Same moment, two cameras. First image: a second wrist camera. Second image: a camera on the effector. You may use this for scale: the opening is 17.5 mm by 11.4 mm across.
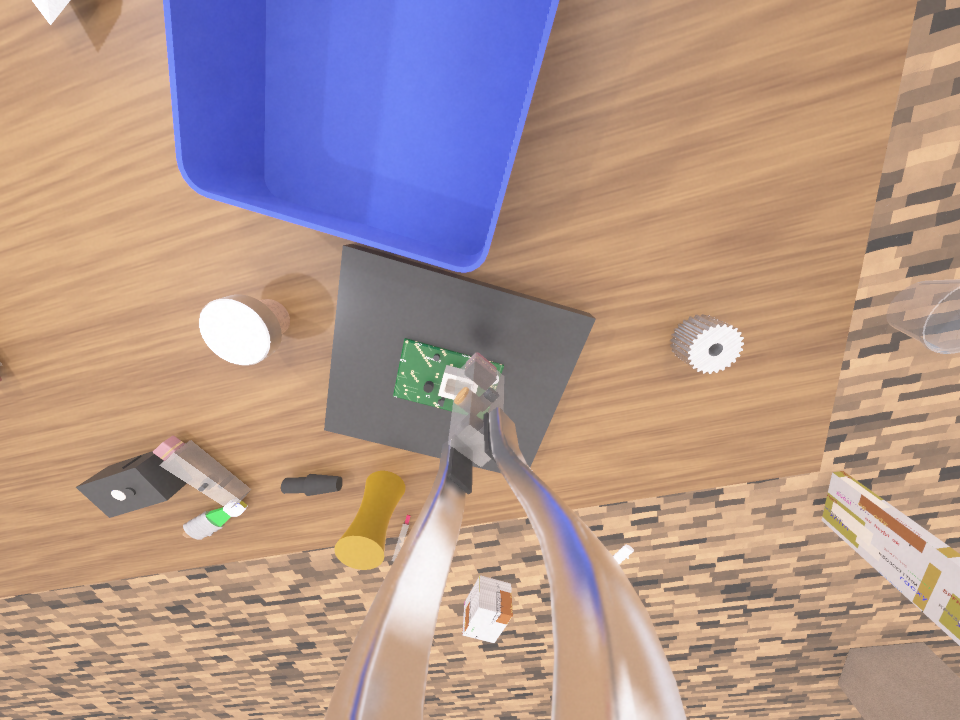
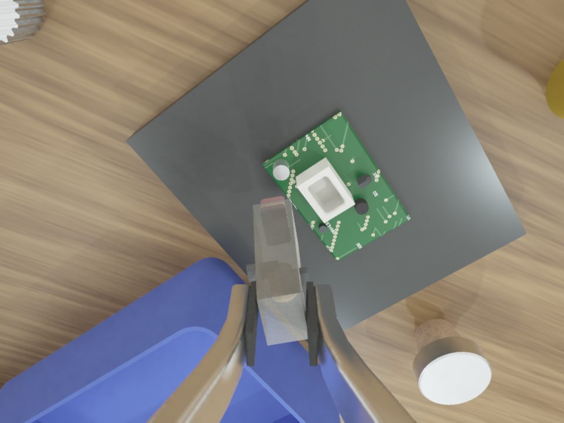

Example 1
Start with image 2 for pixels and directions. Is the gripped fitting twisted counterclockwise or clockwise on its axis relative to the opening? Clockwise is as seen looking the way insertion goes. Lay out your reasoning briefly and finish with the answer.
Across its leading end, its midline runs from (264, 215) to (286, 211)
Matched to the opening, that would run from (266, 219) to (284, 207)
So it's rolled about 26° clockwise
So: clockwise

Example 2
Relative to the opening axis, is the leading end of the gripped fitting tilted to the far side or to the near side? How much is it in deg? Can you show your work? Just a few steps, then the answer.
If it were straight, the gripped fitting would be seen about 27° from end-on
It's seen about 26° from end-on
Its back end leans 27 - 26 = 1° to the near side, so its leading end points to the far side
So: far side, 1°

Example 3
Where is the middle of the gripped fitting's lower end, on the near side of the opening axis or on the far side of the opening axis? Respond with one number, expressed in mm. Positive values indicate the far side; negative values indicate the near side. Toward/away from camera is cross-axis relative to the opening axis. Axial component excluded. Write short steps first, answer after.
Image 2: leading end at (275, 213), opening at (326, 195)
Image 1: leading end at (481, 365), opening at (458, 388)
Let g be the gap along the axis, d the offset away from image 2's camera, and s the offset to the right in image 2
s ≈ -25.3 mm
In image 2 it looks 2.1 mm out along the axis: 0.43 g + 0.89 d + 0.12 s = 2.1
In image 1 it looks -17.0 mm out along the axis: 0.47 g - 0.47 d + 0.74 s = -17.0
Solving: g = 6.4 mm, d = 2.7 mm
So: +2.7

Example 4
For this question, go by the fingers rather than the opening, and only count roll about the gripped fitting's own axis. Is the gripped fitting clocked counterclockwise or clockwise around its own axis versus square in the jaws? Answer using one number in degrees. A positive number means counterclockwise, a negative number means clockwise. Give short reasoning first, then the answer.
Across its leading end, its midline runs from (264, 215) to (286, 211)
Square in the fingers, that would run from (263, 213) to (286, 213)
So it's rolled about 9° counterclockwise
So: +9

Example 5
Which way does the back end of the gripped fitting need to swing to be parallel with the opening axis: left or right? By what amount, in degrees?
left, 2°

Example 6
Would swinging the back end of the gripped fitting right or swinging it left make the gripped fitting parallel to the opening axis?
left
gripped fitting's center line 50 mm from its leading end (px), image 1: (478, 410)
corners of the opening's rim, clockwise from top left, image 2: (306, 188), (326, 175), (345, 202), (326, 214)
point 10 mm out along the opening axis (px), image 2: (328, 204)
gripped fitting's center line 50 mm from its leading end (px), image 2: (279, 271)
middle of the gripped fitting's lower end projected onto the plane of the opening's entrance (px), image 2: (275, 207)
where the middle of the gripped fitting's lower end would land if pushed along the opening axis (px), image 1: (481, 361)

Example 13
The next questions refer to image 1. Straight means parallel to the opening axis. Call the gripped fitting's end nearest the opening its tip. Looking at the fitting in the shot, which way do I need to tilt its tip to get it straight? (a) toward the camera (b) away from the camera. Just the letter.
b

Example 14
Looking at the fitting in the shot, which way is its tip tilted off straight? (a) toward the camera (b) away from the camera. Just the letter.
a
